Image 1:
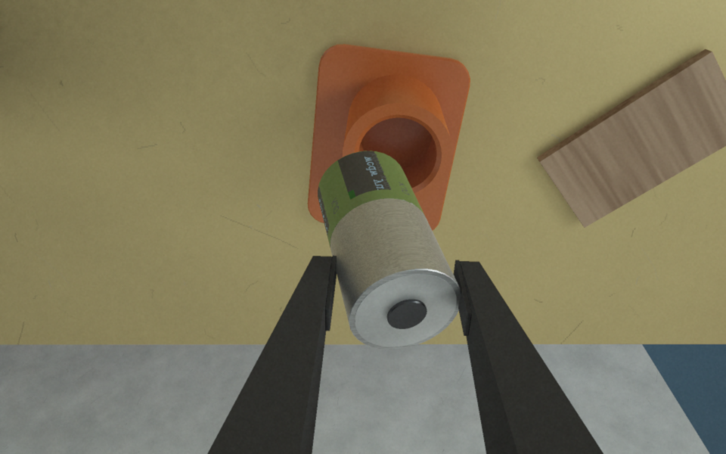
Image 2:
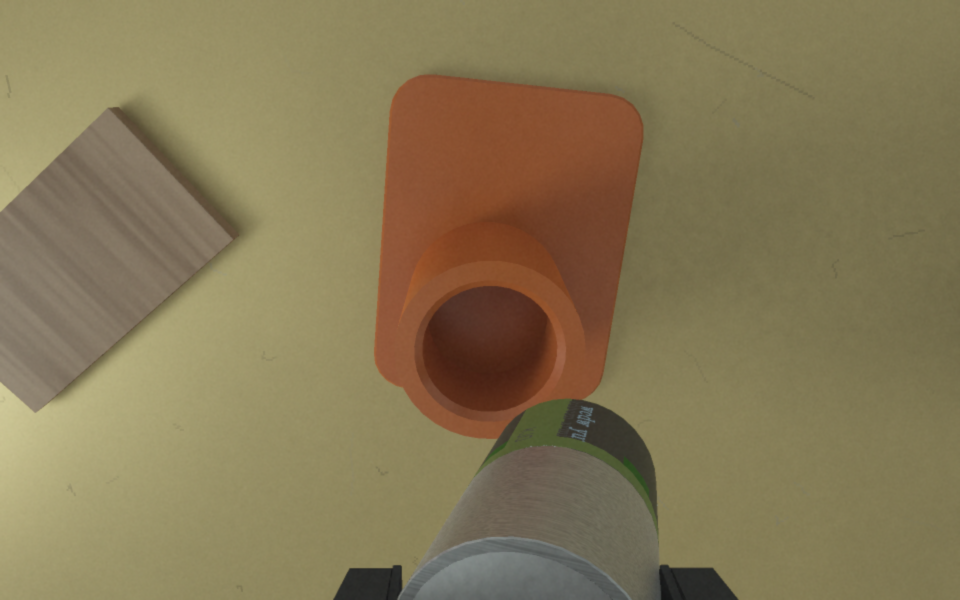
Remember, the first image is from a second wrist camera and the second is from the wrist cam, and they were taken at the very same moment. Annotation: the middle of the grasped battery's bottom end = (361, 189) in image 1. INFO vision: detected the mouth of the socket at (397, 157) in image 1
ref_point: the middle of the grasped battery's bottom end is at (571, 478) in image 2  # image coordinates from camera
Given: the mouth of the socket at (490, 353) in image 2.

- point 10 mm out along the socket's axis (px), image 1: (398, 166)
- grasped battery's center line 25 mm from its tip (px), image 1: (377, 232)
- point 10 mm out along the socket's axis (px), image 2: (491, 368)
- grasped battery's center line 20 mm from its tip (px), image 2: (559, 521)
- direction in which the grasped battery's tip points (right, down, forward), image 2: [0.22, -0.13, 0.97]
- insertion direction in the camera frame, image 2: [-0.01, -0.30, 0.95]
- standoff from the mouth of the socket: 49 mm
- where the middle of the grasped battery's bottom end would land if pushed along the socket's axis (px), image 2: (546, 378)
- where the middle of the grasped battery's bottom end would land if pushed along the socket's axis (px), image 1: (365, 141)

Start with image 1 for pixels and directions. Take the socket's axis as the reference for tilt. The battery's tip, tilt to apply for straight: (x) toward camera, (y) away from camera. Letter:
y

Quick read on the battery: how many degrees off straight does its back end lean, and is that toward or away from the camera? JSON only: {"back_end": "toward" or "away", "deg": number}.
{"back_end": "away", "deg": 10.5}

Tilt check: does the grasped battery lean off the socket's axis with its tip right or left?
left

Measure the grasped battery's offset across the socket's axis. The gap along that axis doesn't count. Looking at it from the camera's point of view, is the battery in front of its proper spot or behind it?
front

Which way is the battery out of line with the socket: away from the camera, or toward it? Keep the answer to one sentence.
It is out of line toward the camera.
